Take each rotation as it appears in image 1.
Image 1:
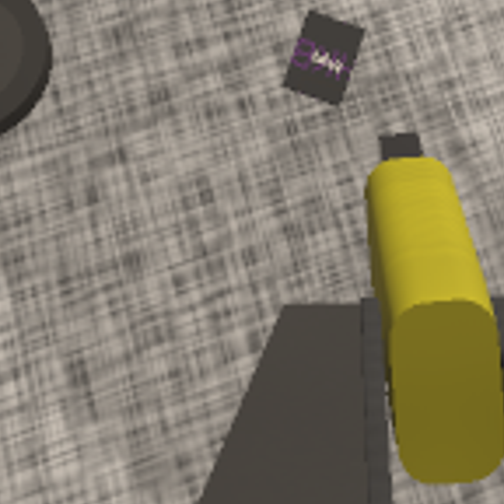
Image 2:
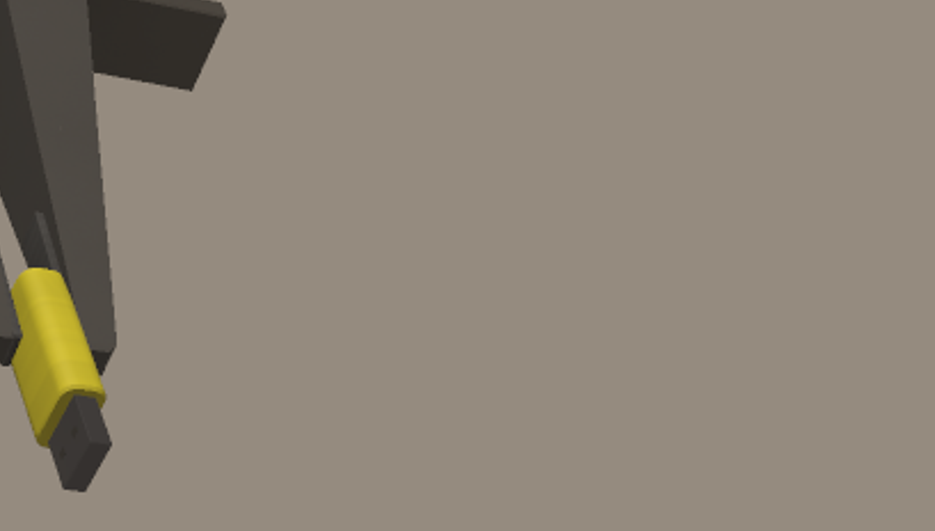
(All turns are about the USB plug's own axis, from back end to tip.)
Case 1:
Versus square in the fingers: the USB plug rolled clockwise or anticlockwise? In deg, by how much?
Anticlockwise, 3°
